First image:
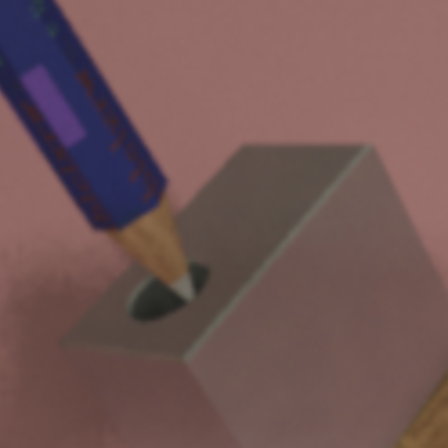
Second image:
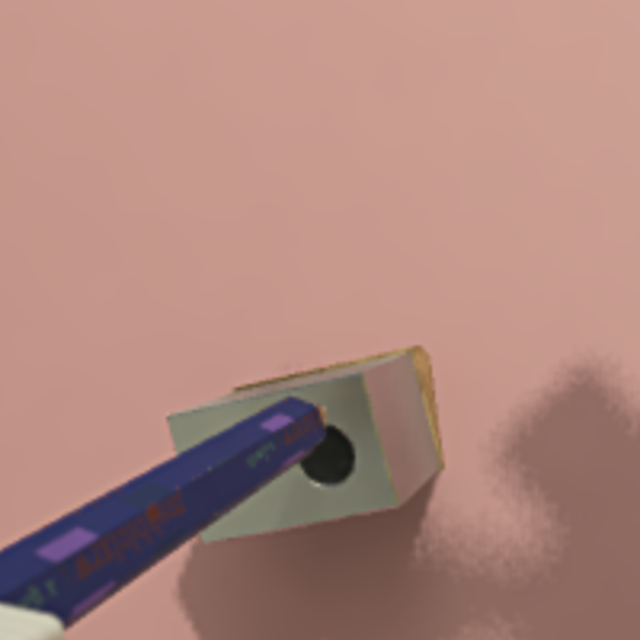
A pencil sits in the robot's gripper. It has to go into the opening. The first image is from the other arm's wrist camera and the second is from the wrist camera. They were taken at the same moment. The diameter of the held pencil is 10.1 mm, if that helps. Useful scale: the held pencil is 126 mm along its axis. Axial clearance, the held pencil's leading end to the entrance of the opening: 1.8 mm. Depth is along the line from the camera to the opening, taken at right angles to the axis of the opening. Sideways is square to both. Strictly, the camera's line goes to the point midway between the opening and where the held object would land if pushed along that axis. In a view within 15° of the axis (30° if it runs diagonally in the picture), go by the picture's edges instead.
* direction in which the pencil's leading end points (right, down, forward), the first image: [0.42, 0.74, 0.52]
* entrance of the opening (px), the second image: (325, 455)
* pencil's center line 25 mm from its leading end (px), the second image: (273, 441)
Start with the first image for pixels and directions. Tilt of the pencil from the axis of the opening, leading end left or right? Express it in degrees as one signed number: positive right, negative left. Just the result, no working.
0
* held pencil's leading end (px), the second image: (324, 410)
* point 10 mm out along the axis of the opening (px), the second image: (306, 467)
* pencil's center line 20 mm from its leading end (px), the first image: (100, 158)
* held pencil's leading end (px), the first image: (190, 297)
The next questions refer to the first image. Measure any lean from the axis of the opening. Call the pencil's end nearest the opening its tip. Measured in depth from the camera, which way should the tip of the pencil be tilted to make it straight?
Away from the camera
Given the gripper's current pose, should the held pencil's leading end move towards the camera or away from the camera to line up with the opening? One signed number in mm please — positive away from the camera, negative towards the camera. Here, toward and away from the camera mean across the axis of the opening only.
8.3
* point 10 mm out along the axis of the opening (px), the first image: (127, 225)
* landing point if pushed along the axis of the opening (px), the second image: (327, 408)
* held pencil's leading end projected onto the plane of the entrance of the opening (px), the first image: (197, 309)
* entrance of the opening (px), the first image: (168, 289)
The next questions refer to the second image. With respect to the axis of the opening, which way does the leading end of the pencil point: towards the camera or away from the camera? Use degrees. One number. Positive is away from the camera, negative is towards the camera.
-1
